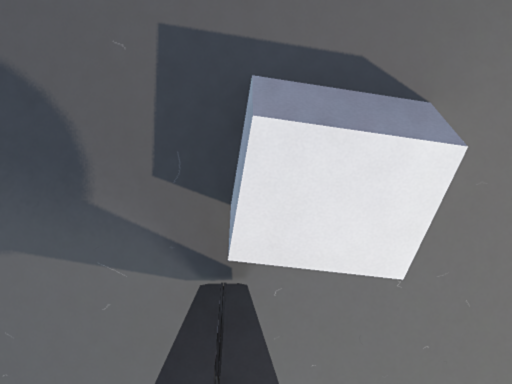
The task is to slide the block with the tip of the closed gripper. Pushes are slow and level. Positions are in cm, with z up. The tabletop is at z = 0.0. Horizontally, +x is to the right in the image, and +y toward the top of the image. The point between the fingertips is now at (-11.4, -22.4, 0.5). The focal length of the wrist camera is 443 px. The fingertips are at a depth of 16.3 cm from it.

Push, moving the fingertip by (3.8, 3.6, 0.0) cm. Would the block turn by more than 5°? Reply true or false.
true

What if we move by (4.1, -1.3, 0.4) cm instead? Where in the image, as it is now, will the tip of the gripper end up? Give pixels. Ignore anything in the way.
(333, 319)

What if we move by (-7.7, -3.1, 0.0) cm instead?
(36, 344)
